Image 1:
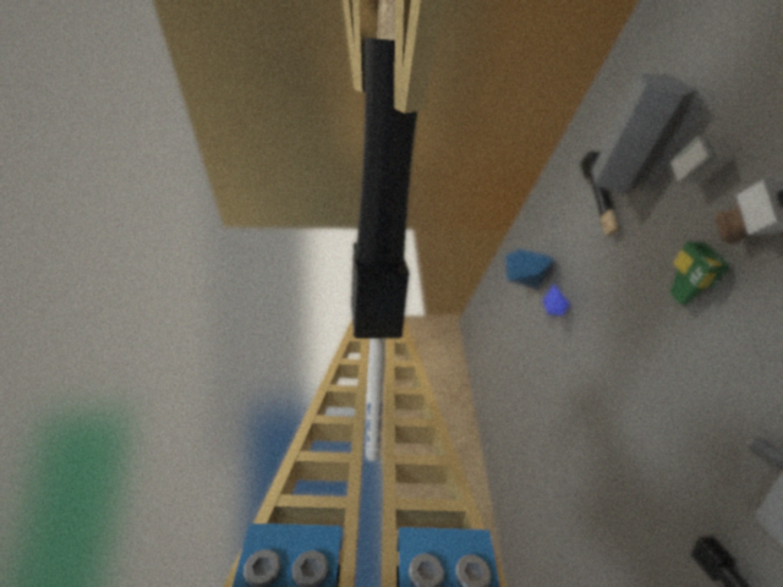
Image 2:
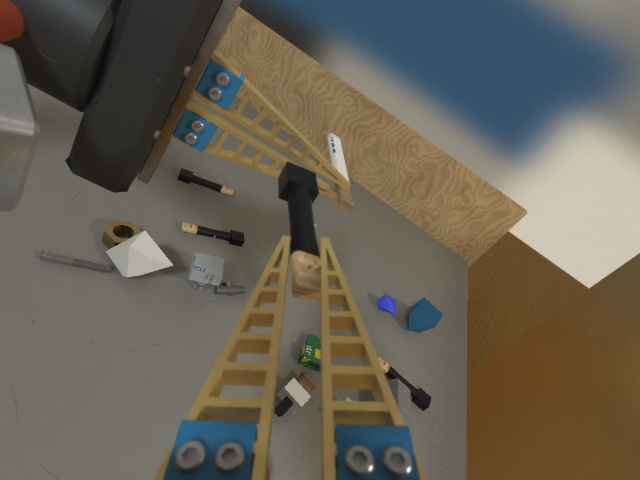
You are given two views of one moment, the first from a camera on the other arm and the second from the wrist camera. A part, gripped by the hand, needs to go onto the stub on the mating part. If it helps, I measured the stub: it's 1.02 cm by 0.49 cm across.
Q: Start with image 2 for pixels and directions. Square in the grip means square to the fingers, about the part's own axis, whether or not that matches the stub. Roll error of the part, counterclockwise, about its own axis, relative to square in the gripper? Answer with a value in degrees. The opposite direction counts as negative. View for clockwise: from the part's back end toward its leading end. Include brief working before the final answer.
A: Across its leading end, its midline runs from (282, 169) to (311, 181)
Square in the fingers, that would run from (280, 175) to (312, 175)
So it's rolled about 26° clockwise
So: -26

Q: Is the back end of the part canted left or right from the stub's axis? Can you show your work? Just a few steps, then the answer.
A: Leading end at (296, 175)
50 mm back along its center line: (303, 239)
If it were straight, that would be at (296, 232)
The difference has a component of 6.2 px right
At about 2.37 px/mm, that's 6.2 / 2.37 = 2.6 mm
Its back end leans asin(2.6 / 50) = 3° that way, so its leading end points left
So: right

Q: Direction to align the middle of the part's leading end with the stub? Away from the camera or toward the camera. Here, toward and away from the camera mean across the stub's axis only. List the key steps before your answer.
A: Image 2: leading end at (296, 175), stub at (346, 206)
Image 1: leading end at (375, 320), stub at (381, 257)
Let g be the gap along the axis, d the offset away from image 2's camera, and s the offset to the right in image 2
s ≈ -25.2 mm
In image 2 it looks -20.8 mm out along the axis: 0.54 g + 0.83 d + 0.09 s = -20.8
In image 1 it looks -15.8 mm out along the axis: 0.86 g + 0.33 d + 0.38 s = -15.8
Solving: g = 1.8 mm, d = -23.5 mm
So: away

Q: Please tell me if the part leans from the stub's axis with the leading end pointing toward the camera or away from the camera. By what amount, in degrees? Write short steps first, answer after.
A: If it were straight, the part would be seen about 28° from end-on
It's seen about 33° from end-on
Its back end leans 33 - 28 = 5° away from the camera, so its leading end points toward the camera
So: toward, 5°

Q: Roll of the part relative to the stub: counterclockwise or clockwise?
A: counterclockwise

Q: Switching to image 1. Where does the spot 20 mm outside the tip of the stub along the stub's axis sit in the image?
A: (383, 198)

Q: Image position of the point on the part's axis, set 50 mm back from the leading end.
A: (391, 108)

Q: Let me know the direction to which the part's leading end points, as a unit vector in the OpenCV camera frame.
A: [-0.08, 0.87, 0.48]

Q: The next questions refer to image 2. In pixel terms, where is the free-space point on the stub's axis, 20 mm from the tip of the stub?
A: (350, 227)

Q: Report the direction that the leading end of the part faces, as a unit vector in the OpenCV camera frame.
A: [-0.10, -0.67, 0.73]

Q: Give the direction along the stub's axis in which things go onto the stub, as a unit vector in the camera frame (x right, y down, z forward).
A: [-0.04, -0.61, 0.79]

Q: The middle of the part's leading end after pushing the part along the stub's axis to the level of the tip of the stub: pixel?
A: (296, 174)

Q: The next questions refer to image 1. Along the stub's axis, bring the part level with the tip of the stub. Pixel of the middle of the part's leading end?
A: (374, 325)

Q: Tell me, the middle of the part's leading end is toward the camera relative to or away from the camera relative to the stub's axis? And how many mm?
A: toward, 34.2 mm

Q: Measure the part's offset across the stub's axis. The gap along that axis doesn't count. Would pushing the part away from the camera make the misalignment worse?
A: No

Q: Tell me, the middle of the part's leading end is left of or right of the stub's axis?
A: left

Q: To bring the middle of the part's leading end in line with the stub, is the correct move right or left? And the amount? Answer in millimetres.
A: right, 1.0 mm
